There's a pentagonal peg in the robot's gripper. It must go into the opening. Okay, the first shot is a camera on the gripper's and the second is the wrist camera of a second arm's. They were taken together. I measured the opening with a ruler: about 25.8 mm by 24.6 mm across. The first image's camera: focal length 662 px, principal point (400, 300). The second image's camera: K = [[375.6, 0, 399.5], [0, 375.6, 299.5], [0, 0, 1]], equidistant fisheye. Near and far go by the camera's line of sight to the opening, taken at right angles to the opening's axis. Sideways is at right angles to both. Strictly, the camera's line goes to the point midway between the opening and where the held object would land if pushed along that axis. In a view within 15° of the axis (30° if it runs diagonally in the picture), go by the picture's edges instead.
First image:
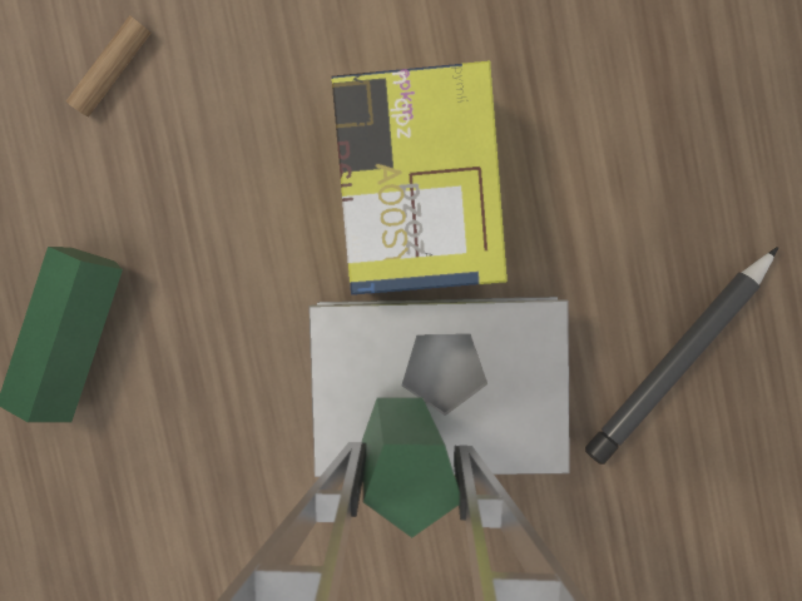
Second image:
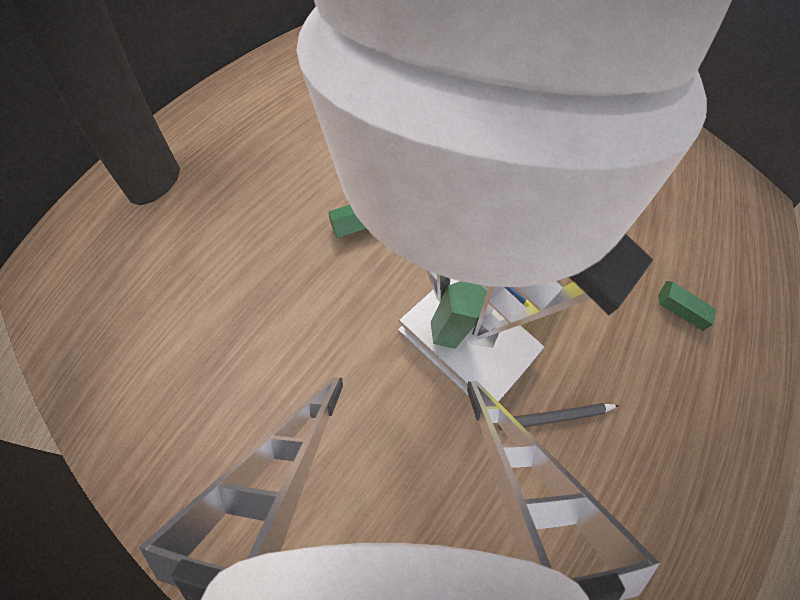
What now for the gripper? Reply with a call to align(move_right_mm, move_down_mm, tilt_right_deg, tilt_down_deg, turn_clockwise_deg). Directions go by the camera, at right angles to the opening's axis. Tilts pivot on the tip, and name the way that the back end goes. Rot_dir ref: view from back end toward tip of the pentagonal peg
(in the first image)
align(13.5, -17.2, -5, 0, -3)
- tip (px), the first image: (399, 428)
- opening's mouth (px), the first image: (444, 370)
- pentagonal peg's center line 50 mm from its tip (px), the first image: (412, 484)
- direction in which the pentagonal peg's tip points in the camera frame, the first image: [-0.06, -0.05, 1.00]
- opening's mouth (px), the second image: (481, 329)
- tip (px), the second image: (447, 331)
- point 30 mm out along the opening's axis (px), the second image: (493, 308)
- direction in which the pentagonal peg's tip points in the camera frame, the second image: [-0.09, 0.39, 0.92]
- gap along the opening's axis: 1 mm
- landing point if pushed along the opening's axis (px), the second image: (446, 332)
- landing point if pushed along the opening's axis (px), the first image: (399, 427)
